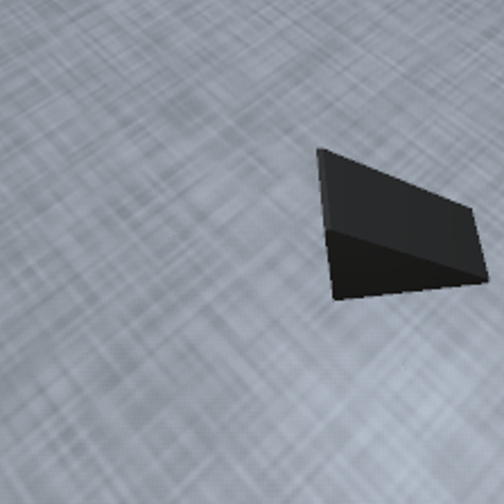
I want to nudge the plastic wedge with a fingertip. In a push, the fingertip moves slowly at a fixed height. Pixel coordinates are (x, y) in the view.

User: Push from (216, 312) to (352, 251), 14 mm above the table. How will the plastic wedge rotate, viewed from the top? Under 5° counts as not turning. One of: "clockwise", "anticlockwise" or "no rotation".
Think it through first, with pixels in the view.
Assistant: In the view, it goes mostly right.
The center of mass is at (383, 234).
The push's line passes through the center of mass.
Pushing right, through the center of mass, slides it with almost no turn.
Answer: no rotation
